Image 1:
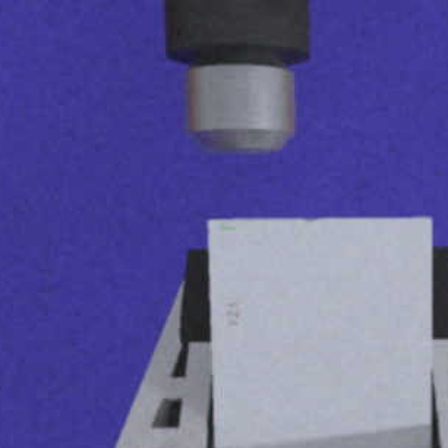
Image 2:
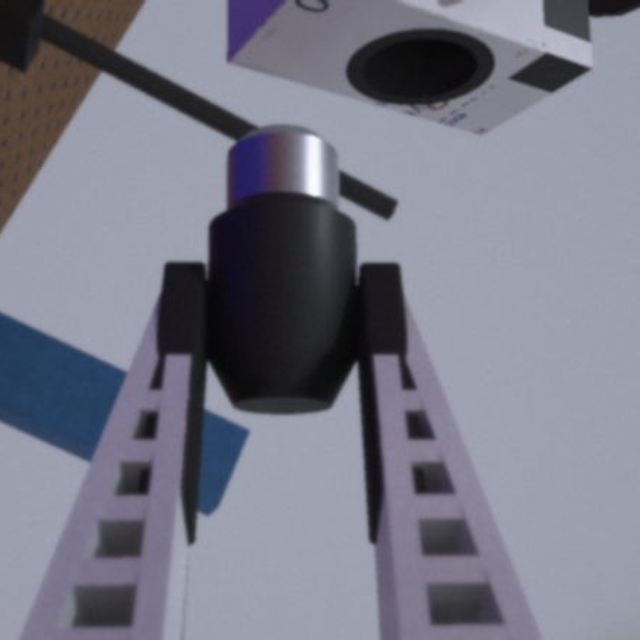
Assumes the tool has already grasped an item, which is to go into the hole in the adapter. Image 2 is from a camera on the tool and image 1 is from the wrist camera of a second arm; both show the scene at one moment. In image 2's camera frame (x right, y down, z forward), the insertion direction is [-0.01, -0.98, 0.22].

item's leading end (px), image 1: [241, 150]
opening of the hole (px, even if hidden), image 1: [319, 220]
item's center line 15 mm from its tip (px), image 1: [238, 50]
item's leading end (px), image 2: [282, 142]
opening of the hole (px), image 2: [419, 69]
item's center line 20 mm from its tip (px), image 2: [282, 268]
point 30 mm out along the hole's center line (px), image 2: [426, 257]
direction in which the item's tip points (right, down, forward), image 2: [-0.01, -0.98, 0.22]
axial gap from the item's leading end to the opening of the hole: 10.9 mm
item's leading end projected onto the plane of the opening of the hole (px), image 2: [282, 76]
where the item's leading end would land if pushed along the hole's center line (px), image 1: [242, 221]
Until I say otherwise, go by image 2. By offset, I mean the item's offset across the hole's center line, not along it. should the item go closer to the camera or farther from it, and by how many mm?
closer to the camera, 0.9 mm
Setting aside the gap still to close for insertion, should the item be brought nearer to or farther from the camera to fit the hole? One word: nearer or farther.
nearer
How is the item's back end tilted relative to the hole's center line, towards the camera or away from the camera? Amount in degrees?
0 degrees
